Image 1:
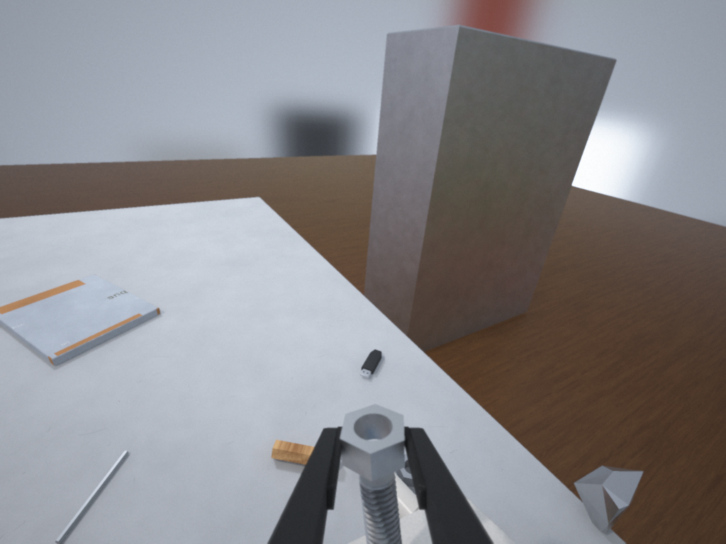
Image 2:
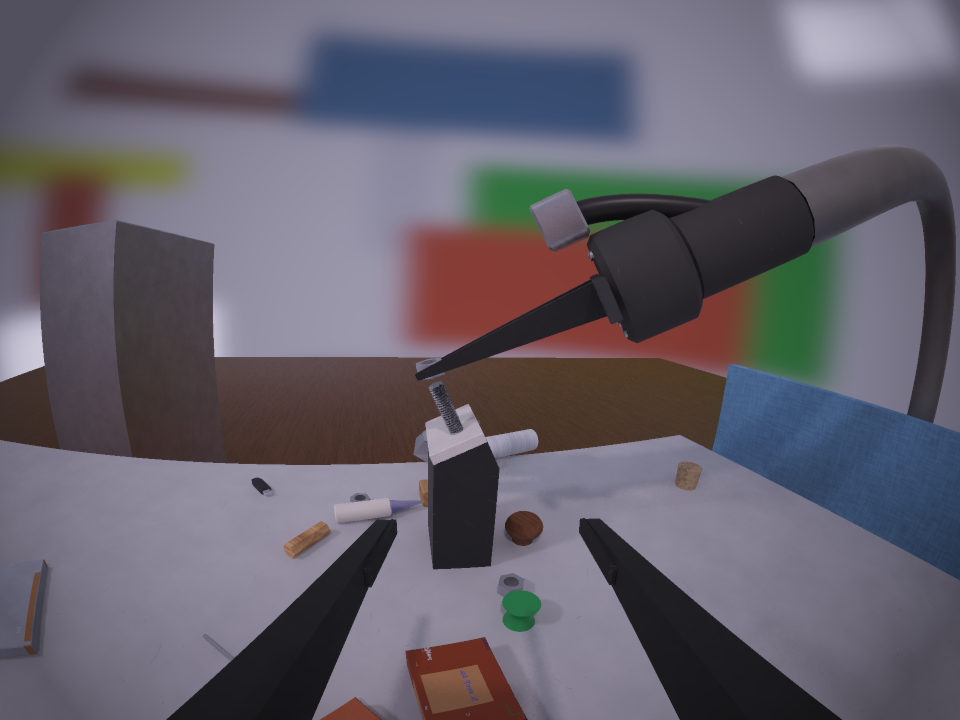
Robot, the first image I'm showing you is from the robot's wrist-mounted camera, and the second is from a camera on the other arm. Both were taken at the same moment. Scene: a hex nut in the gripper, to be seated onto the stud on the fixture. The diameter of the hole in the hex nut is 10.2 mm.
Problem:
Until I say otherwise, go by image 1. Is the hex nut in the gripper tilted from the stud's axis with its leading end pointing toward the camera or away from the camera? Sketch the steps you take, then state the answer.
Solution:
Leading end at (374, 453)
10 mm back along its center line: (372, 421)
If it were straight, that would be at (370, 417)
The difference has a component of 3.6 px toward the camera
At about 1.94 px/mm, that's 3.6 / 1.94 = 1.9 mm
Its rear end leans asin(1.9 / 10) = 11° that way, so its leading end points away from the camera
Final answer: away
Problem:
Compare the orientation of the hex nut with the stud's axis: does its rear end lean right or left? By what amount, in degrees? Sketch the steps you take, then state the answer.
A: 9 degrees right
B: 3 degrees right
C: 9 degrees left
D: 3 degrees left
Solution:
Leading end at (374, 453)
10 mm back along its center line: (372, 421)
If it were straight, that would be at (370, 417)
The difference has a component of 2.0 px right
At about 3.82 px/mm, that's 2.0 / 3.82 = 0.5 mm
Its rear end leans asin(0.5 / 10) = 3° that way, so its leading end points left
Final answer: B
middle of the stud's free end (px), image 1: (376, 475)
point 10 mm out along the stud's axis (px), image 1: (372, 439)
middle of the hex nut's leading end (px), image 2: (431, 375)
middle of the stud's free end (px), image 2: (435, 384)
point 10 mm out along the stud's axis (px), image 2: (429, 369)
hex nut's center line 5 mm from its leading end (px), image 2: (429, 367)
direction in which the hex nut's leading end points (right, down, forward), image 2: [0.18, 0.95, 0.24]
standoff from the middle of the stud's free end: 6.3 mm
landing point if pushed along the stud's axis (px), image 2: (435, 384)
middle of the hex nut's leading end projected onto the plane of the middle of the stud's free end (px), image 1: (376, 475)
